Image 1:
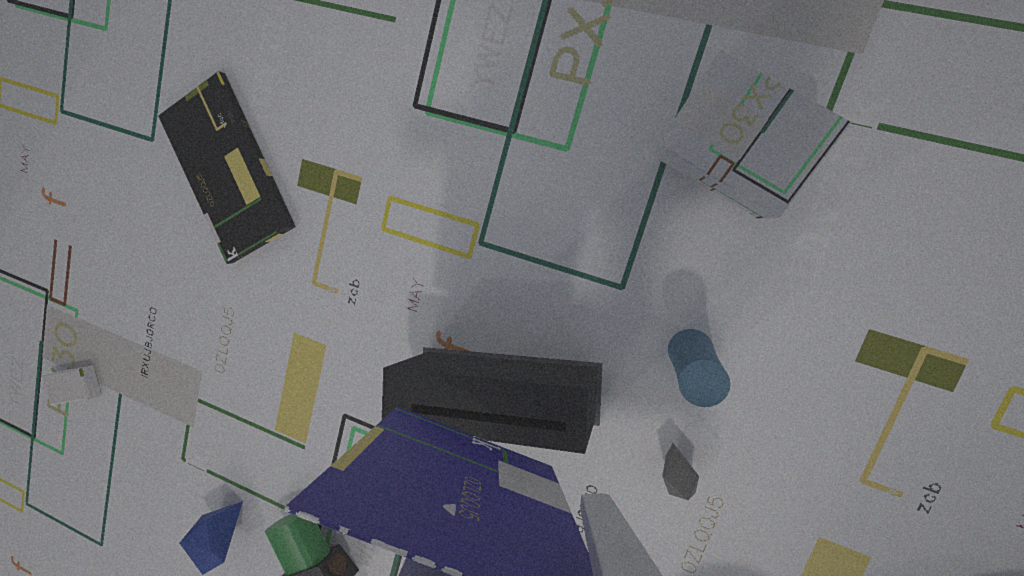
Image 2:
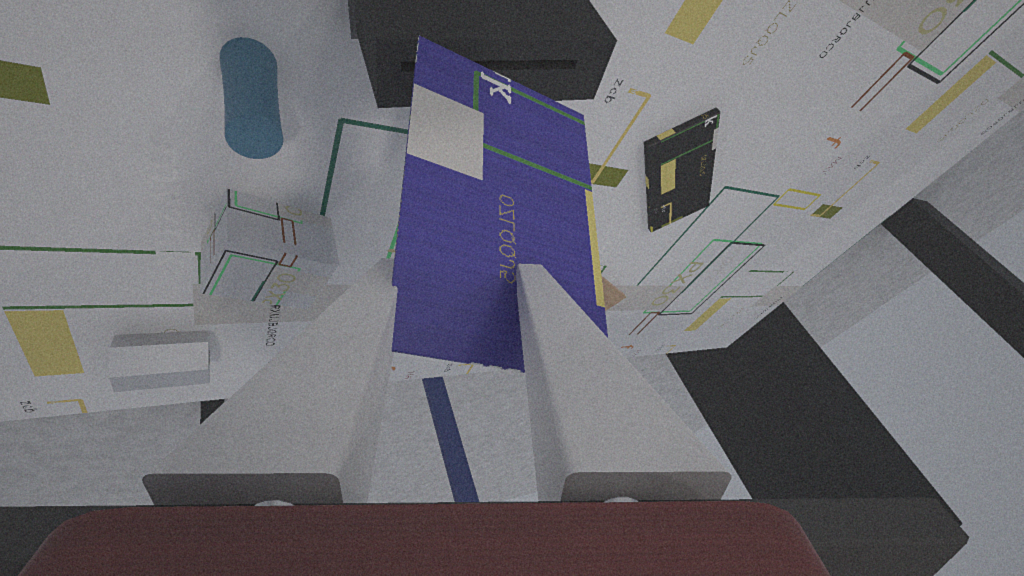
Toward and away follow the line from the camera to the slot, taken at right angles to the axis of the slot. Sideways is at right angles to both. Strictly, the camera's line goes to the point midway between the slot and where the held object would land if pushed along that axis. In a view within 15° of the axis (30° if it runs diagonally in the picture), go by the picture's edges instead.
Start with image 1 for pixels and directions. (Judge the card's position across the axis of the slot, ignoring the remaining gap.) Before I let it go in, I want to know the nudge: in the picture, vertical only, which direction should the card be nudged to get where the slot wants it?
Up
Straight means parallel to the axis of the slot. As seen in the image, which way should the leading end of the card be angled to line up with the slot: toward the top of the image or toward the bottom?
top
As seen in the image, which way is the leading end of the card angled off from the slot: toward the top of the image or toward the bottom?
bottom
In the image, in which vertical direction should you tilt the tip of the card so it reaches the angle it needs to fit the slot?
Up
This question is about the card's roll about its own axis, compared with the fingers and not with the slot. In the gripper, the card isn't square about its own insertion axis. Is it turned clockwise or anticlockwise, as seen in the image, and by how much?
clockwise, 24°
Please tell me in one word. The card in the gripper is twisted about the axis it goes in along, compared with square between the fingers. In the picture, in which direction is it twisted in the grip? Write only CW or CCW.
CW
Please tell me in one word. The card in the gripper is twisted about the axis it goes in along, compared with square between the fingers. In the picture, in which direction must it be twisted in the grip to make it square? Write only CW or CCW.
CCW
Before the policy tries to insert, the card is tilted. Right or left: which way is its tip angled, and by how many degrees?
Left, 17 degrees
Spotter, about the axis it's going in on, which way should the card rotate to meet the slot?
Counterclockwise
